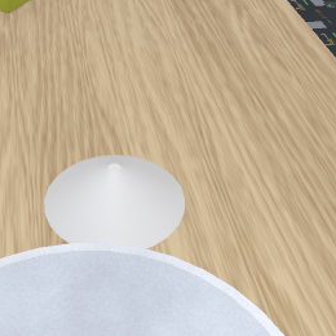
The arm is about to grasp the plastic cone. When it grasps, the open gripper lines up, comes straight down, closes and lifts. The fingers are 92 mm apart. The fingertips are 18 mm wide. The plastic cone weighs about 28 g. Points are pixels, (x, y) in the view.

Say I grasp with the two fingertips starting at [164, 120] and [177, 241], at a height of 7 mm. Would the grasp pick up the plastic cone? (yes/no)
no
